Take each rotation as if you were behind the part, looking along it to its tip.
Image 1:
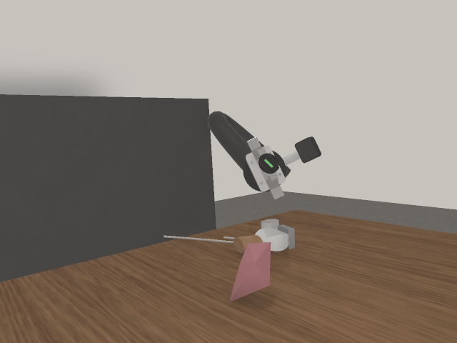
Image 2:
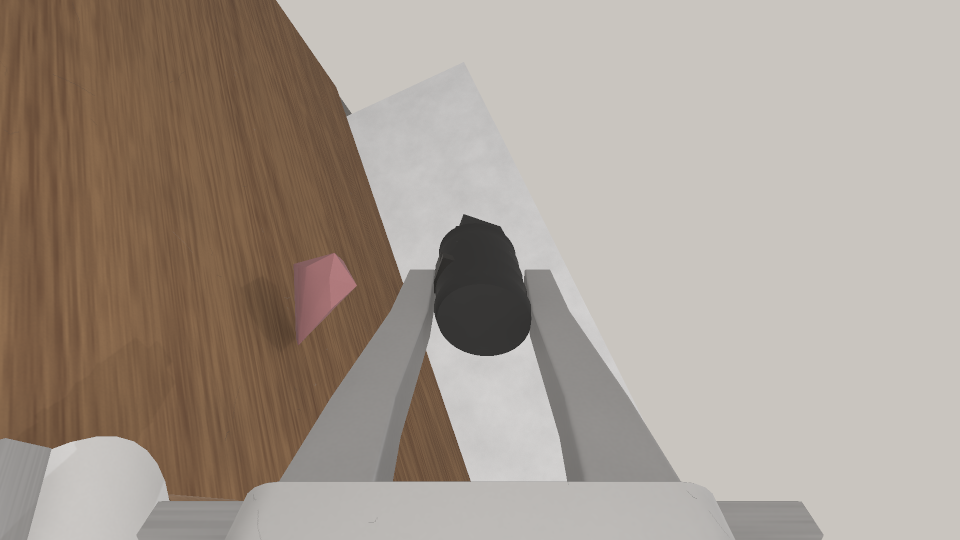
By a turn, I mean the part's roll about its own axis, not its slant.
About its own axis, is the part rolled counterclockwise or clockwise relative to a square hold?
Clockwise
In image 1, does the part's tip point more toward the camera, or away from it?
Toward
